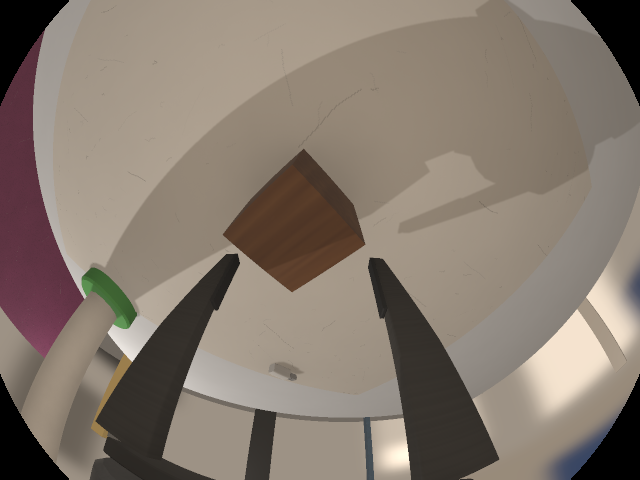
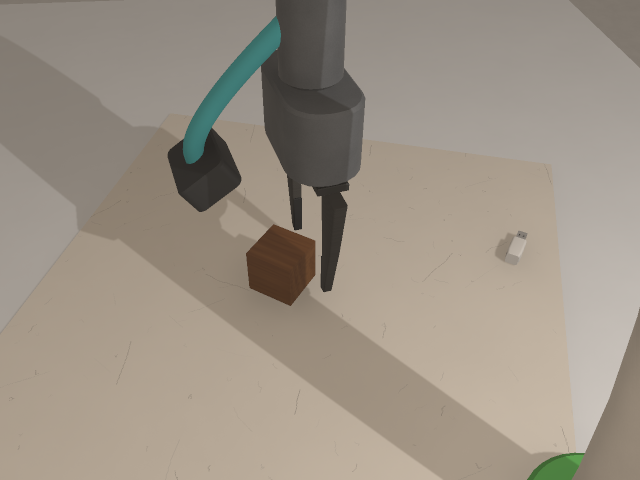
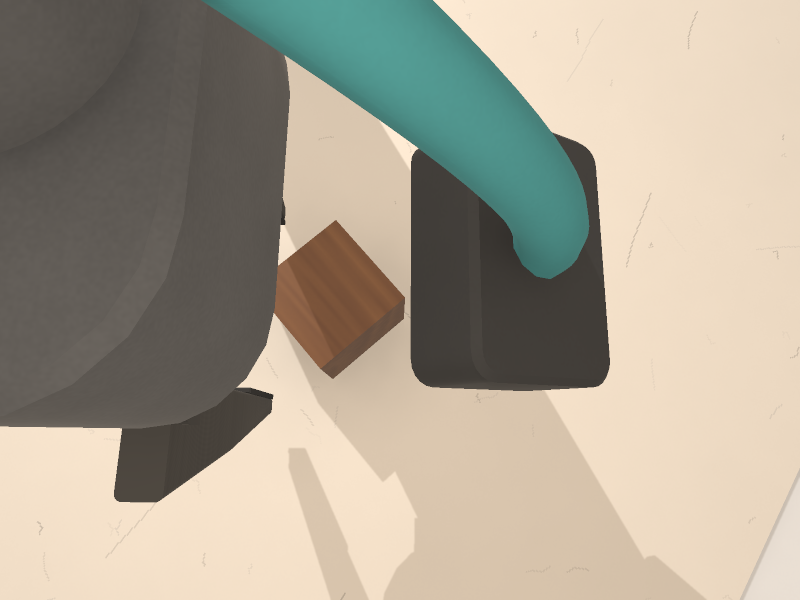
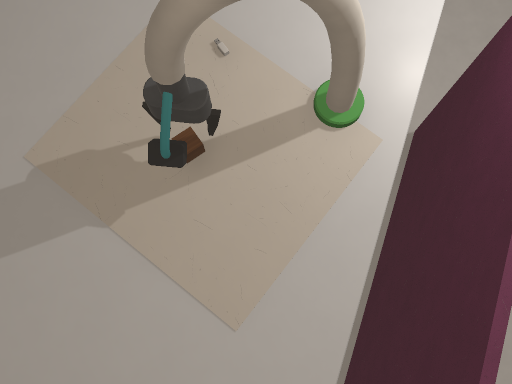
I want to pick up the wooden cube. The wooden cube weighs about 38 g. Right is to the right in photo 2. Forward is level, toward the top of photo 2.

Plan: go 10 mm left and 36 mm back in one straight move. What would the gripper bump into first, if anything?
The wooden cube
